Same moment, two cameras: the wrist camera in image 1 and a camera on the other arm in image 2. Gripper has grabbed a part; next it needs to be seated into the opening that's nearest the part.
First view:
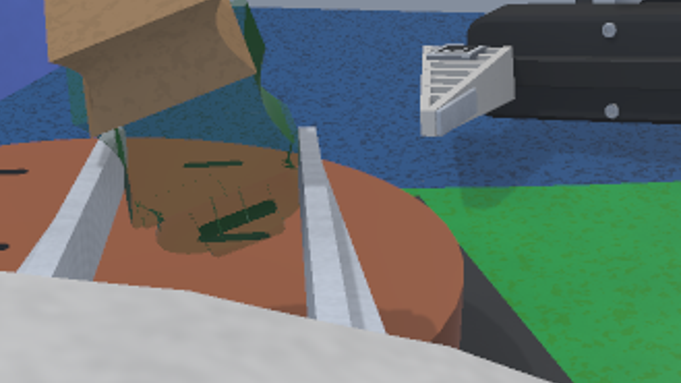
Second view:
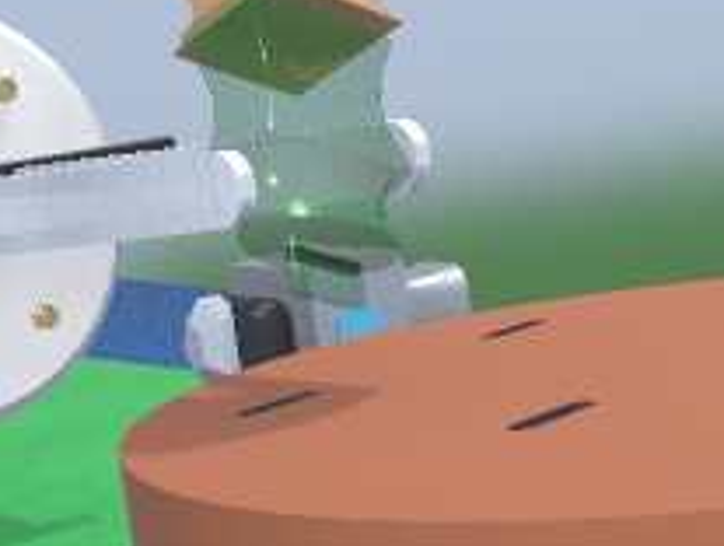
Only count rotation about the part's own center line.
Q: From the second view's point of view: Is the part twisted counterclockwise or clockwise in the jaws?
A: clockwise
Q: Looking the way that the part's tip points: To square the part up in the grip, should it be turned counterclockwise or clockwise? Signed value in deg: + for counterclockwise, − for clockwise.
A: -13
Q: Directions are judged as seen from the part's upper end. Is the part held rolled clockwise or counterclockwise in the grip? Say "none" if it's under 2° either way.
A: counterclockwise
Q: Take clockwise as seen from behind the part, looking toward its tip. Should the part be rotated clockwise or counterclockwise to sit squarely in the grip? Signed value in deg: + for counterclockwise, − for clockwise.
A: -13
